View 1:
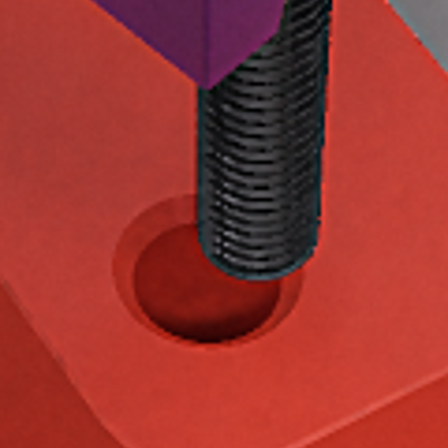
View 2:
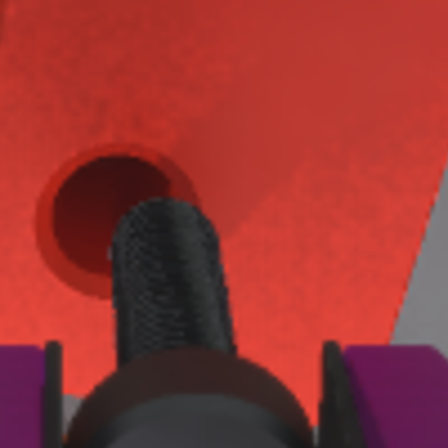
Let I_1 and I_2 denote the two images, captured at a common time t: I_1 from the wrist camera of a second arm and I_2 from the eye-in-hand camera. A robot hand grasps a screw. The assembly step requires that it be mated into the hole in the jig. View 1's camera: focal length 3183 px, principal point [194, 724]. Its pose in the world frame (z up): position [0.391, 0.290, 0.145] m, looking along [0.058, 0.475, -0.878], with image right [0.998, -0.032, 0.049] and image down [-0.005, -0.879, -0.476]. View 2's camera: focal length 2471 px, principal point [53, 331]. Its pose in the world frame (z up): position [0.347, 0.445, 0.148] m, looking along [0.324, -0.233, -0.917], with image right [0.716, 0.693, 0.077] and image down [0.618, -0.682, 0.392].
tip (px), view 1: [257, 232]
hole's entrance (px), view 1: [208, 269]
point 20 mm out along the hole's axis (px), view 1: [226, 62]
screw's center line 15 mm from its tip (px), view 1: [261, 89]
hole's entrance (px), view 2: [117, 222]
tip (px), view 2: [164, 246]
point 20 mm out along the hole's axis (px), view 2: [148, 330]
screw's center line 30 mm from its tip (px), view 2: [184, 424]
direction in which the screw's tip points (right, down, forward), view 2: [0.00, -0.39, 0.92]
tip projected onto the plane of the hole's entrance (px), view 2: [161, 236]
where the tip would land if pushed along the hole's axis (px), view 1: [255, 252]

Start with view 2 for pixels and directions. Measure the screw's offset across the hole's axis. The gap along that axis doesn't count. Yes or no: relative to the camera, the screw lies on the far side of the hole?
Yes

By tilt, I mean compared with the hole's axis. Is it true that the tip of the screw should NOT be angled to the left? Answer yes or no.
no

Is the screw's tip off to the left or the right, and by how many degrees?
The right, 4.2°

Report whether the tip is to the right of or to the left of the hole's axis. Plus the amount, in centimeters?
right, 0.27 cm

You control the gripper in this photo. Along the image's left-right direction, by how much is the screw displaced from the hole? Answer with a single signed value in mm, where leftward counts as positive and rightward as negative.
-2.7 mm

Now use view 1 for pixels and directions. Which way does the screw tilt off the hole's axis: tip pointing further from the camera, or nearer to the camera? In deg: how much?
further, 3.5 degrees

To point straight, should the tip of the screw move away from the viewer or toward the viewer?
toward
